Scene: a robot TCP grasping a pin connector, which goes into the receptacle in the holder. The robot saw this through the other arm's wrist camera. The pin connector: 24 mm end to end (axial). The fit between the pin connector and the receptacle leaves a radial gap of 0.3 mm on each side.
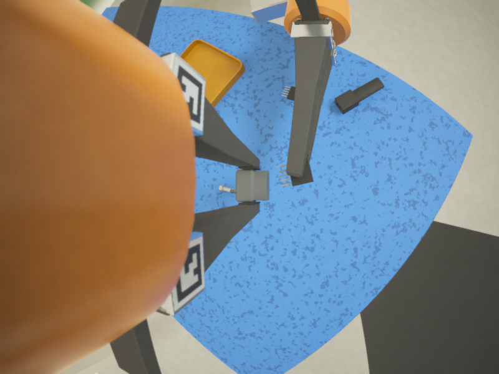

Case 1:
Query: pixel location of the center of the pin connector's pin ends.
(279, 176)

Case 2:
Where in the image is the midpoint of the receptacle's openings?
(268, 185)

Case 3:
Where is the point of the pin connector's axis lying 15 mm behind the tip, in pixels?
(299, 171)

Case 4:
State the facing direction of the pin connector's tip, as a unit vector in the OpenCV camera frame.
[-0.90, 0.22, 0.37]

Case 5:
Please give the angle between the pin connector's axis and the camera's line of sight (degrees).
77

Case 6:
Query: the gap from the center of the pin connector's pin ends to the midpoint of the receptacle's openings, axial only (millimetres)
5.2

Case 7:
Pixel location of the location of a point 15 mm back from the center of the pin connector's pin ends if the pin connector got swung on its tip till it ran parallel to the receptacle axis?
(299, 176)

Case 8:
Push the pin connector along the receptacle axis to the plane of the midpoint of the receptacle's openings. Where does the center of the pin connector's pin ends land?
(272, 176)

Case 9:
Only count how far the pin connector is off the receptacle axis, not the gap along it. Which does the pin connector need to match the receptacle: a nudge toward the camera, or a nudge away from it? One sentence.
It needs a nudge toward the camera.

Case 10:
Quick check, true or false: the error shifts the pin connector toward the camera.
False

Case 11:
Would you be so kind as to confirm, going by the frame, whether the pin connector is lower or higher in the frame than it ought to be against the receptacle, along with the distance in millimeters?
Higher, 6.5 mm

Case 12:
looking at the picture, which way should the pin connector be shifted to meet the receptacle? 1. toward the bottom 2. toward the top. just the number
1

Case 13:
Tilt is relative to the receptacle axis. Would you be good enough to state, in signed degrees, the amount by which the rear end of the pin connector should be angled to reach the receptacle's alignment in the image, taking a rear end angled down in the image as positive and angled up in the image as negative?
+13°

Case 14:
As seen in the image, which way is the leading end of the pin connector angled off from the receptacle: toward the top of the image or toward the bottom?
bottom

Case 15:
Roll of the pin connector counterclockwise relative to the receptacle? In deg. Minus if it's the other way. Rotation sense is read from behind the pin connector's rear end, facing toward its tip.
-2

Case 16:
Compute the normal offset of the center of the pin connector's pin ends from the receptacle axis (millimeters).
12.9
